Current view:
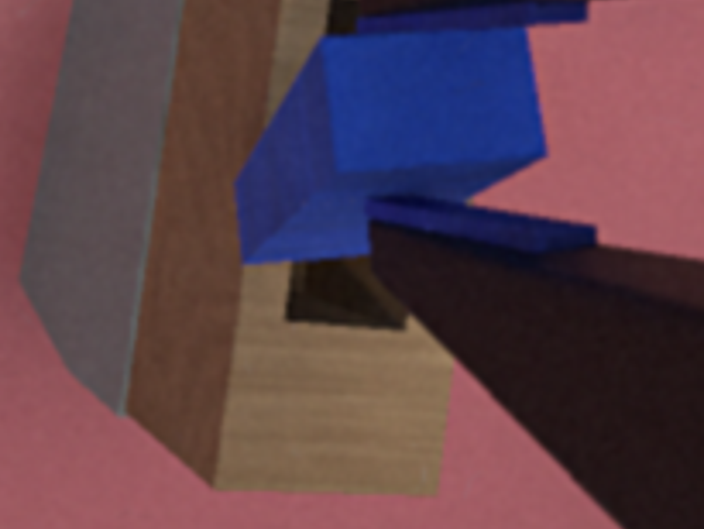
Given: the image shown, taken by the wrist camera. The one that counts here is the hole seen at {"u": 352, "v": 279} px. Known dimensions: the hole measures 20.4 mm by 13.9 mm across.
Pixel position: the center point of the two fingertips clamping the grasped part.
(384, 116)
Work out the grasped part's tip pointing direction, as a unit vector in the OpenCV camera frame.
[-0.11, 0.27, 0.96]
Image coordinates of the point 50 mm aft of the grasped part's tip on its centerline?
(375, 150)
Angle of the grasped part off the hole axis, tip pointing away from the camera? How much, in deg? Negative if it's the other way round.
19.1
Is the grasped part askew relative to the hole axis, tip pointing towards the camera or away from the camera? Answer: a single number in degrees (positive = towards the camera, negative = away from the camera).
-19.1
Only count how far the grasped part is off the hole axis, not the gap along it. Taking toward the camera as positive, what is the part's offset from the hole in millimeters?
12.9 mm
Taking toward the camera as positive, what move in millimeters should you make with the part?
-12.9 mm
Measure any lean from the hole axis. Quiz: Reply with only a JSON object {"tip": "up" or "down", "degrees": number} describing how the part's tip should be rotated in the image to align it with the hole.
{"tip": "up", "degrees": 8.9}
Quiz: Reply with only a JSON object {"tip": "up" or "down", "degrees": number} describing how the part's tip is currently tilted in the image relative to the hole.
{"tip": "down", "degrees": 8.9}
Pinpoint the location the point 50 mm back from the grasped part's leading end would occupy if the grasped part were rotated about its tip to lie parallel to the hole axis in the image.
(505, 268)
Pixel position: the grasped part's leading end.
(301, 218)
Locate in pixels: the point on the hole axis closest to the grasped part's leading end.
(367, 284)
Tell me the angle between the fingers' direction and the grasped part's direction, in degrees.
21.1°
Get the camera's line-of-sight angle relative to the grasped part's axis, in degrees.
11.8°
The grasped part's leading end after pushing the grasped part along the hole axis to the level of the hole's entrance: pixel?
(287, 215)
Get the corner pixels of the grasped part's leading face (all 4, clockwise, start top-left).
(233, 183), (358, 172), (368, 254), (241, 265)
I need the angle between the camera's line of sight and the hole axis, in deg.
28.5°
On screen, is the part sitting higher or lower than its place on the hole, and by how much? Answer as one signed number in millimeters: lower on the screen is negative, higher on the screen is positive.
+6.3 mm
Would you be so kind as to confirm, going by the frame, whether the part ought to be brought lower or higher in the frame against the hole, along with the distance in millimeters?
Lower, 6.3 mm
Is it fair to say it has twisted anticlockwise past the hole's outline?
Yes
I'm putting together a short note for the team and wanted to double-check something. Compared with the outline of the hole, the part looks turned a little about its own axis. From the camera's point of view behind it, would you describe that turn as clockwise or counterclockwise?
Counterclockwise
